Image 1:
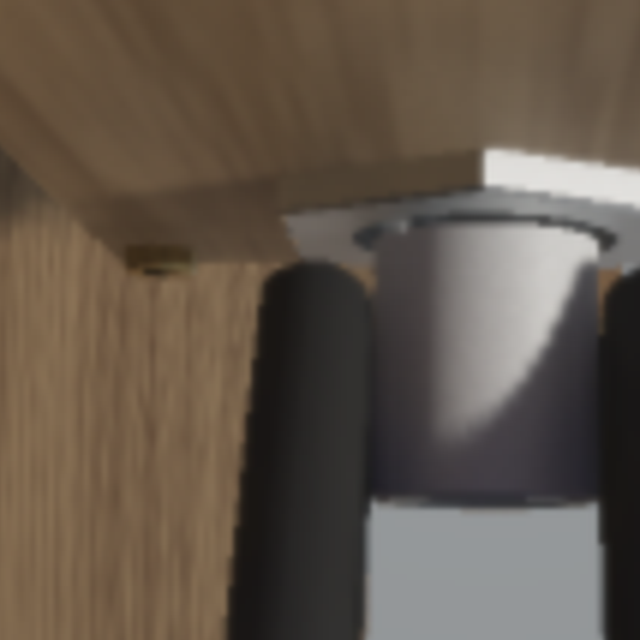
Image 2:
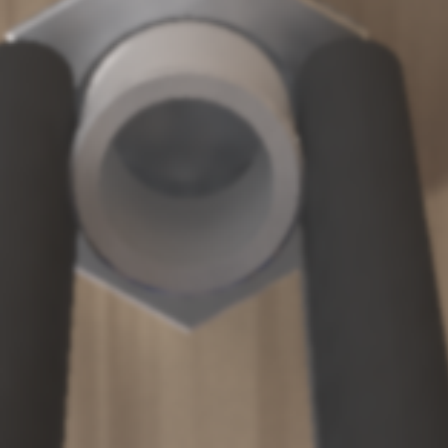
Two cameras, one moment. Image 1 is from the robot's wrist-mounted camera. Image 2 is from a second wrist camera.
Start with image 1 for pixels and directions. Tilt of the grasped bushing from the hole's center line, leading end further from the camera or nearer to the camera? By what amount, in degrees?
0°

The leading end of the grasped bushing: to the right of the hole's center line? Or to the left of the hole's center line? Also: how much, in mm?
0 mm

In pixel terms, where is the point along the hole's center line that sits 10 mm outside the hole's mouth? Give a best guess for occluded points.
(484, 377)

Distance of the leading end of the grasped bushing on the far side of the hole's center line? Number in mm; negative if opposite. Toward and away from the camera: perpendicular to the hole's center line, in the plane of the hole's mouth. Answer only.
1

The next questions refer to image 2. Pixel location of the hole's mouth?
(188, 135)

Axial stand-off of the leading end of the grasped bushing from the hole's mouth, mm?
0 mm

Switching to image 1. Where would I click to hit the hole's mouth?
(485, 241)

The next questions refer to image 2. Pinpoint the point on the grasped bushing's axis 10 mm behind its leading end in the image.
(186, 153)

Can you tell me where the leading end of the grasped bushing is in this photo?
(187, 123)

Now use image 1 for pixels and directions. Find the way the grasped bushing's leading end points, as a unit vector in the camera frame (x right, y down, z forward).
[0.00, -0.96, 0.28]

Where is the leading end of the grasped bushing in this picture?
(486, 246)

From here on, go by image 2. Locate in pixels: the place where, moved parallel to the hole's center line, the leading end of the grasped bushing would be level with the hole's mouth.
(187, 123)

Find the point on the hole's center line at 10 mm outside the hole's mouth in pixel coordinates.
(188, 166)

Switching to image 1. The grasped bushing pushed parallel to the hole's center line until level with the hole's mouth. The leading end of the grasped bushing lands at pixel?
(486, 244)

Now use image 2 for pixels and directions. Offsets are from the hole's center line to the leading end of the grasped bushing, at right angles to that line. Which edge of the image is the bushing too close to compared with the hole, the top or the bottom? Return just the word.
top

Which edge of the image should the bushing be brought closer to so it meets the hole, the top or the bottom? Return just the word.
bottom
